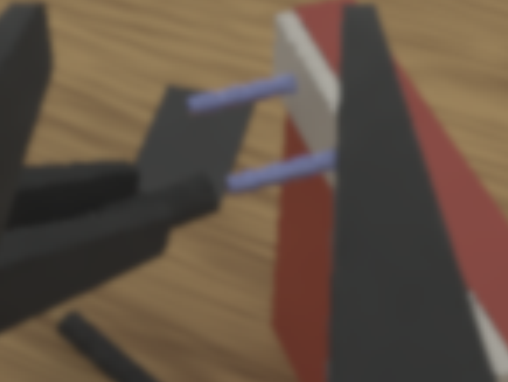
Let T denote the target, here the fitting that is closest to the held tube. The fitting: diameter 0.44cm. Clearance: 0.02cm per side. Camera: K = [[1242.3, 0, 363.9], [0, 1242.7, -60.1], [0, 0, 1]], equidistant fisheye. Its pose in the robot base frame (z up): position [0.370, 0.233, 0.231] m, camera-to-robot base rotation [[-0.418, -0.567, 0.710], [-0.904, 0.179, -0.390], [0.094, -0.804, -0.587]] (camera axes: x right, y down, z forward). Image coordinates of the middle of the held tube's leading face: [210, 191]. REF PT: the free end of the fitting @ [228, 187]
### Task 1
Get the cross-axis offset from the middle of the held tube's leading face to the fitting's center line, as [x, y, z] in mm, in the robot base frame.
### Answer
[1.1, 0.0, -1.2]
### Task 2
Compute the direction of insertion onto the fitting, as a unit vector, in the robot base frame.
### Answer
[0.00, -1.00, 0.00]
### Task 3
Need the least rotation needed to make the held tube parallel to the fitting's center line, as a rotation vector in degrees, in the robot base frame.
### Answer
[2, 0, -6]
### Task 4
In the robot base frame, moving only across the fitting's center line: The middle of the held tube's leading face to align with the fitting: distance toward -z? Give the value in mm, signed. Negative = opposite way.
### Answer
+1.2
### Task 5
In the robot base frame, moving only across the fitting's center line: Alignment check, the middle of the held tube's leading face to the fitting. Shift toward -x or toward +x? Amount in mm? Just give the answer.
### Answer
1.1 mm +x
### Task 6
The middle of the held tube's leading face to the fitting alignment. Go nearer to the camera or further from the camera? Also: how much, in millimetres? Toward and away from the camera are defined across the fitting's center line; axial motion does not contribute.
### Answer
Hard to tell from this view: probably between 0.0 mm and 12.0 mm further. A closer look or another angle would help.
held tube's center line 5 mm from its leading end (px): [186, 200]
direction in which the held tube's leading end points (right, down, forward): [0.85, -0.27, 0.44]
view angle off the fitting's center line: 76°
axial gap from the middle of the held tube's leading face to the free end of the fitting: 4.1 mm
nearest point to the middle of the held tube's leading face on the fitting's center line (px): [208, 192]
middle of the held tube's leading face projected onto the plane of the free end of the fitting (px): [230, 186]
